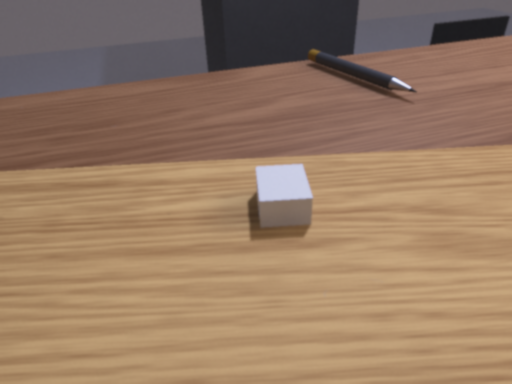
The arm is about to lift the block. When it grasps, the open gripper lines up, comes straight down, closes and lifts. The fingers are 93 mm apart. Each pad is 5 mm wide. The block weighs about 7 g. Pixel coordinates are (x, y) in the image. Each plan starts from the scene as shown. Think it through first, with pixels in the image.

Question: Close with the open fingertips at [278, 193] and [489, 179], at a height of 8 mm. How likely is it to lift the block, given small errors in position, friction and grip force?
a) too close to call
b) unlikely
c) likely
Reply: Way in: a finger hits the block at [278, 180].
Answer: b

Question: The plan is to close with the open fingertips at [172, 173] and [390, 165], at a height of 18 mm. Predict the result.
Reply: Way in: clear.
Between the pads: nothing. They close 4 mm short of it.
Answer: The fingers miss it, and close on air.
